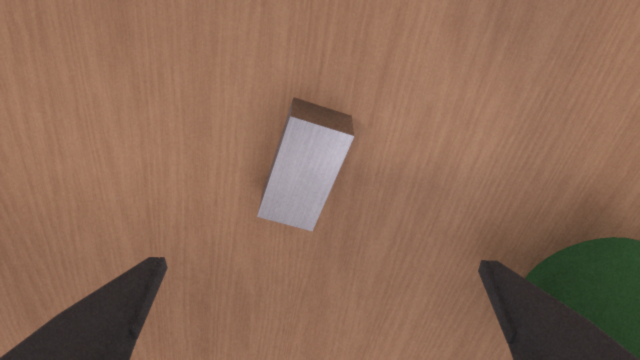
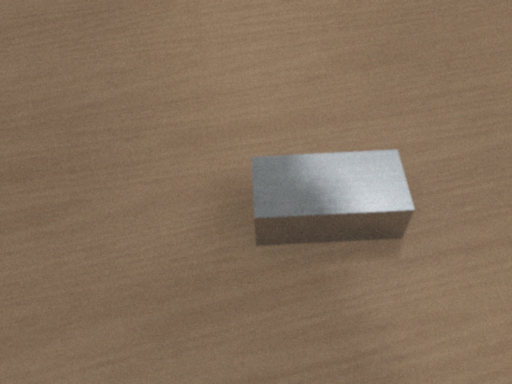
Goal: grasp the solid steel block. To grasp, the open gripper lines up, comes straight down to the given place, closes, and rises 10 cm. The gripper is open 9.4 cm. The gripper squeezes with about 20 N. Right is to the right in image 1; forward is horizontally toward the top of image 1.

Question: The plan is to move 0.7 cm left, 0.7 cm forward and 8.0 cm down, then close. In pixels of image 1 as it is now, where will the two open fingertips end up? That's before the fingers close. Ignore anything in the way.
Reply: (204, 121) and (412, 122)

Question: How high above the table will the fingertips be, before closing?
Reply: 0.5 cm

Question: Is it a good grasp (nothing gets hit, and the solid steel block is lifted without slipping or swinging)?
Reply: Yes

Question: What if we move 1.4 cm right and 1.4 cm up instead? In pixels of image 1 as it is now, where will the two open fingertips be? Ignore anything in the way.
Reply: (202, 298) and (547, 302)

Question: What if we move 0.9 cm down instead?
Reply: (175, 241) and (470, 243)
